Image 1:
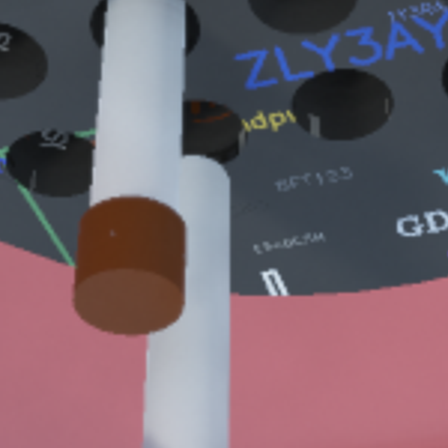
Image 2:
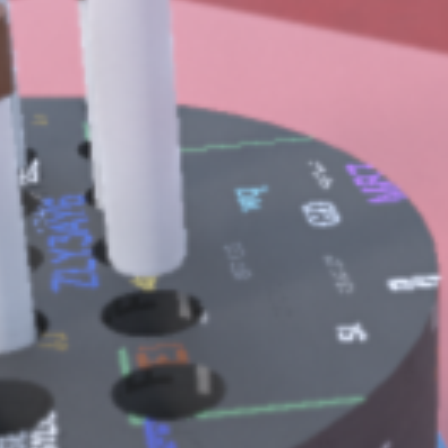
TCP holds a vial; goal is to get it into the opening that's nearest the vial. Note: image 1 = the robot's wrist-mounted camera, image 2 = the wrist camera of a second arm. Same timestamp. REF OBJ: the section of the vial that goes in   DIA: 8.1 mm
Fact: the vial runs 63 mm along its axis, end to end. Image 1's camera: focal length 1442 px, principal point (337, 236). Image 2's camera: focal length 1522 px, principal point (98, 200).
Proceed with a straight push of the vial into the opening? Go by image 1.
Yes. It's lined up and straight, so guide it straight in.
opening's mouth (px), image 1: (196, 135)
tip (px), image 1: (193, 178)
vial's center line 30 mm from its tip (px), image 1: (186, 415)
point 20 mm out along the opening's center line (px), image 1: (193, 278)
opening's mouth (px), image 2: (152, 312)
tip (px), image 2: (147, 261)
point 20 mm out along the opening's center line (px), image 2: (139, 139)
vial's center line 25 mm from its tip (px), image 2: (131, 34)
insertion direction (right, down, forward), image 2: [0.08, 0.92, 0.39]
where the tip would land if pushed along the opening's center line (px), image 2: (151, 313)
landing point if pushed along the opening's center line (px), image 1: (194, 135)
